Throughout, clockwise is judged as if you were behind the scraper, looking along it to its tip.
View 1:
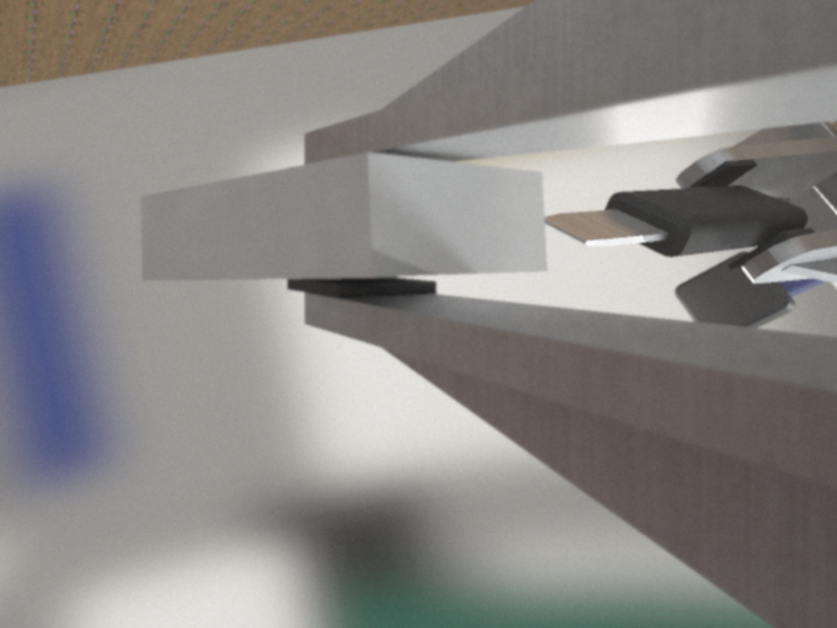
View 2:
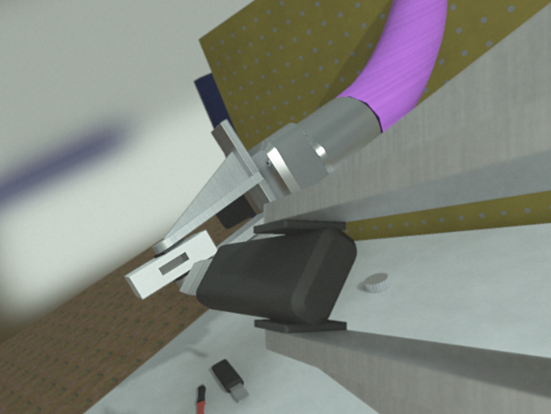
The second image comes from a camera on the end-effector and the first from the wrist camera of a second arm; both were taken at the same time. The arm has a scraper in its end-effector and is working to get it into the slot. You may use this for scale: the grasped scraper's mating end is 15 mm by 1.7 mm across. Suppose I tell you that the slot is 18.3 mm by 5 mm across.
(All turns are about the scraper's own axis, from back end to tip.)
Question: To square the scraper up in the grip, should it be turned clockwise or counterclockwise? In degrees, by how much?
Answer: counterclockwise, 30°
